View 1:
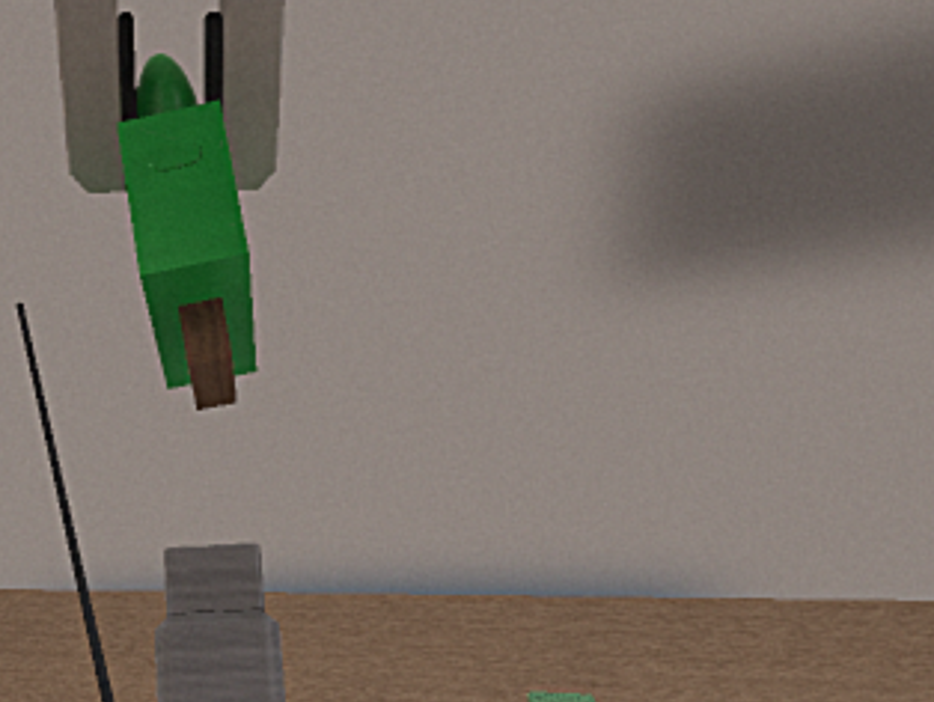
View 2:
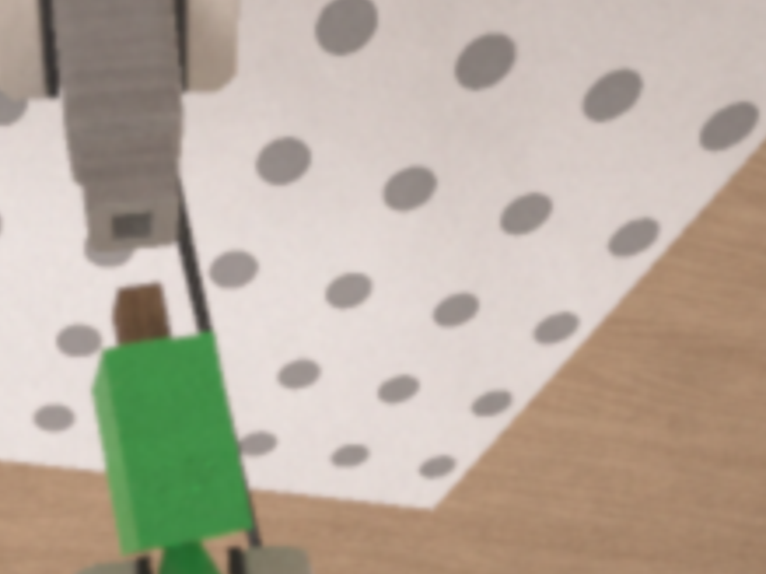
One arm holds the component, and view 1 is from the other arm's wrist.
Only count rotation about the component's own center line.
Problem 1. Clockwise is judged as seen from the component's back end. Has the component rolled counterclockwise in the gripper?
No
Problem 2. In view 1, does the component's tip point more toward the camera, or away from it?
Toward
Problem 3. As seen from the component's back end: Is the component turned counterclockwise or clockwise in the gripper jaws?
Clockwise
